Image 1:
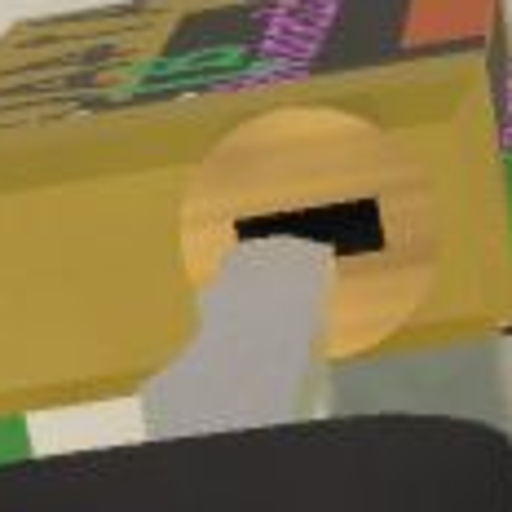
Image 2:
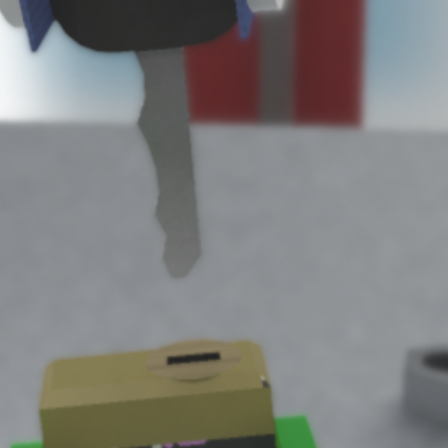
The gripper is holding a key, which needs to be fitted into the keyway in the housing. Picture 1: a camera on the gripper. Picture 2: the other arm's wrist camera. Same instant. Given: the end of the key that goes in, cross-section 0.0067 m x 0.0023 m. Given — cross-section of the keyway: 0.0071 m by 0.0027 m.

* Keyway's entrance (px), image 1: [310, 234]
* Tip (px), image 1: [267, 262]
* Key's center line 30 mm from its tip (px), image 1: [204, 473]
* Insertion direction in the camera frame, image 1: [-0.03, -0.29, 0.96]
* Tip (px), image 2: [178, 275]
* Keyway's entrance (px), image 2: [193, 358]
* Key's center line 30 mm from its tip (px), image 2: [155, 49]
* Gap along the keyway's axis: 11 mm
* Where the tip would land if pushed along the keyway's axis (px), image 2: [186, 354]
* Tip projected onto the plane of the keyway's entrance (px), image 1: [286, 206]
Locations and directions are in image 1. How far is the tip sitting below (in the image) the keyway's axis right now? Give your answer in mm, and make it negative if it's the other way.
-1
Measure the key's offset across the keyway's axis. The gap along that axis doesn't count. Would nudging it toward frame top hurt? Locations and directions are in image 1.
Yes
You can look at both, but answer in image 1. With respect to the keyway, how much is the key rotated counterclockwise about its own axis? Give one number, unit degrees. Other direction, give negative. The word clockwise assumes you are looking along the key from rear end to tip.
-2
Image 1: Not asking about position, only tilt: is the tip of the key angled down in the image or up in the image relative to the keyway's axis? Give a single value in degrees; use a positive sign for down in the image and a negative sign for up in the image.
-1
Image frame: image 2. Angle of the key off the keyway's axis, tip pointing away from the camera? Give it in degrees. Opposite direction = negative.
1
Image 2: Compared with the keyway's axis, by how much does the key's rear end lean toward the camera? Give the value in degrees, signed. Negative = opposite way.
1
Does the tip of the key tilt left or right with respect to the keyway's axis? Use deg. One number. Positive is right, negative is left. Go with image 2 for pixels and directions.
0
